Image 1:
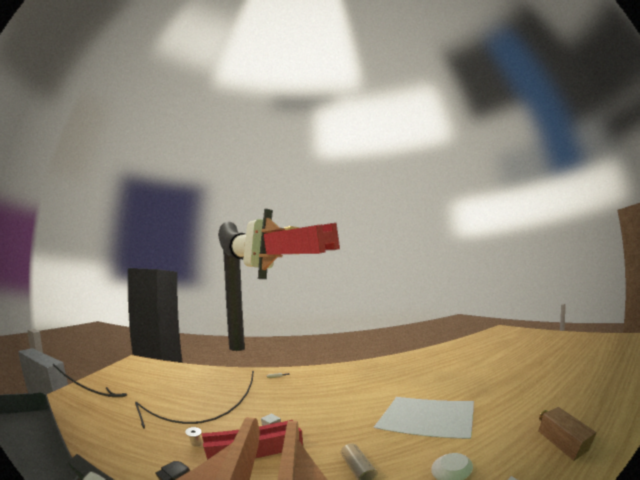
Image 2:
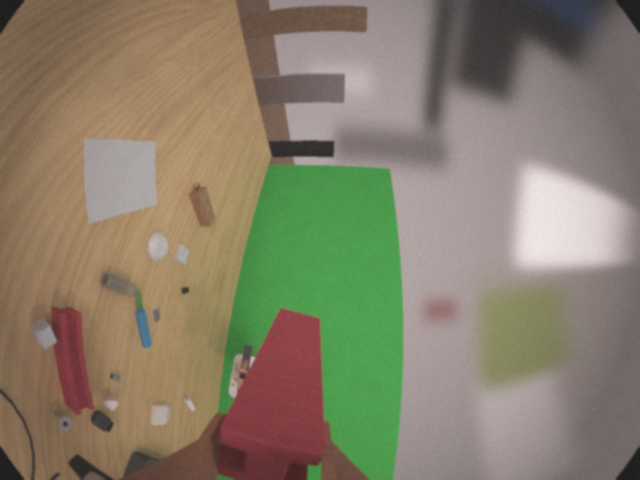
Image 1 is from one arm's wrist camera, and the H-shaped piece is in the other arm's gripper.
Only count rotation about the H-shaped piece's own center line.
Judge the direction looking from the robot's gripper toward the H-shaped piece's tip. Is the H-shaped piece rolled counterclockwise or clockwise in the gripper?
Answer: clockwise

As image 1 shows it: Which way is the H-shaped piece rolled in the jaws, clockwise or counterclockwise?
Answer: counterclockwise

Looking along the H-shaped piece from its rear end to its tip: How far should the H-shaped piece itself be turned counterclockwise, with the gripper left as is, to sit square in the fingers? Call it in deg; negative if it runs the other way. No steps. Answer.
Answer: 15

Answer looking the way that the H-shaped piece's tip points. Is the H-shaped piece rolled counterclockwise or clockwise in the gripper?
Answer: clockwise
